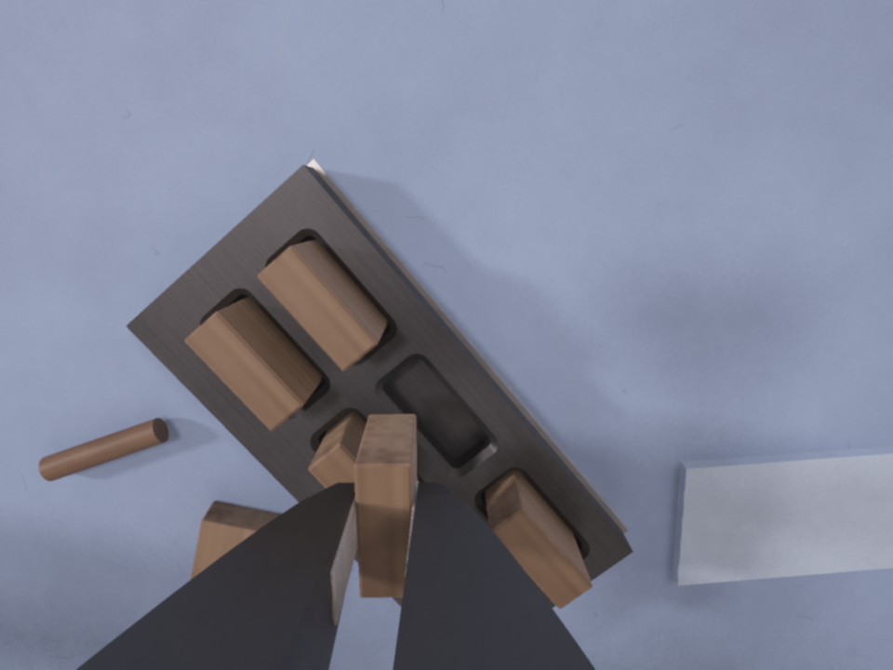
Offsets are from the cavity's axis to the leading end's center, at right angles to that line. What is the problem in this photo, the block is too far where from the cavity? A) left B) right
A

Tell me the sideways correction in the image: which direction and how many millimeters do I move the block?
Right, 9.8 mm

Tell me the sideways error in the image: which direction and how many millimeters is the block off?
Left, 9.8 mm

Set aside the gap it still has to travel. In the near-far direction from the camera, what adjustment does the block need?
Move it nearer the camera.

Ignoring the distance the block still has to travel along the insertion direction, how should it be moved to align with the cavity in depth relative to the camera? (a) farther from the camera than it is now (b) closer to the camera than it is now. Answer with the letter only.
b

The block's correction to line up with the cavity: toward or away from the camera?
Toward

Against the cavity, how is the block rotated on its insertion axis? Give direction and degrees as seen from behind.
Clockwise 40°

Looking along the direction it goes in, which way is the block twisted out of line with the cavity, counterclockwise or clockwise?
It's twisted 40° clockwise out of line.
